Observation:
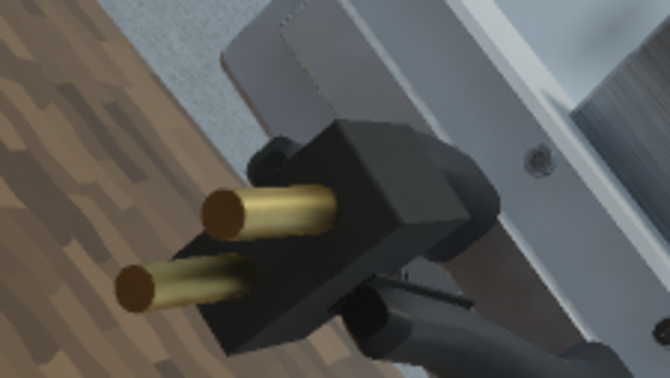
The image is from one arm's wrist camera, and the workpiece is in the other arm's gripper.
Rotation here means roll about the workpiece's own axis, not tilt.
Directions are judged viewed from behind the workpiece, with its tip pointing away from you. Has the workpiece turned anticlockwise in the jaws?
Yes
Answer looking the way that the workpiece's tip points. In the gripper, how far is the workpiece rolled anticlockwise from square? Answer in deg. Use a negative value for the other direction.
5
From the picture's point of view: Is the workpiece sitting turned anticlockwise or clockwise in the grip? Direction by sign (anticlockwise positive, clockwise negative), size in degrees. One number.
-5
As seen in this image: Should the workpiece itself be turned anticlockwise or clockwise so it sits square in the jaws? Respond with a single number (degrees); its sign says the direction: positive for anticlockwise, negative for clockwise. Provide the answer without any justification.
5
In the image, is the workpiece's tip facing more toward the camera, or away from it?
Toward
